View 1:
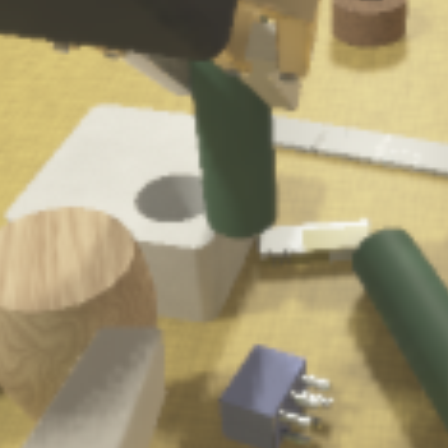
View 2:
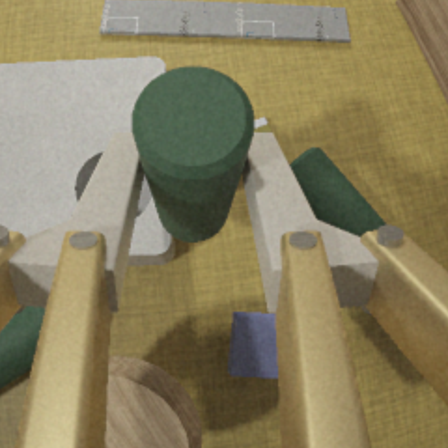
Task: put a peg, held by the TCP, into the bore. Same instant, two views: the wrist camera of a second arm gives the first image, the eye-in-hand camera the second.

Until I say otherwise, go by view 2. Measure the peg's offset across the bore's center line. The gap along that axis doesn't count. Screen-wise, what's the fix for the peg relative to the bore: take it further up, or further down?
Take it further up on the screen.
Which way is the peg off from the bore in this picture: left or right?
right
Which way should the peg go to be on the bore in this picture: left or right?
left
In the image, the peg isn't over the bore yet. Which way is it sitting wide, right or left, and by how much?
Right, 28.8 mm
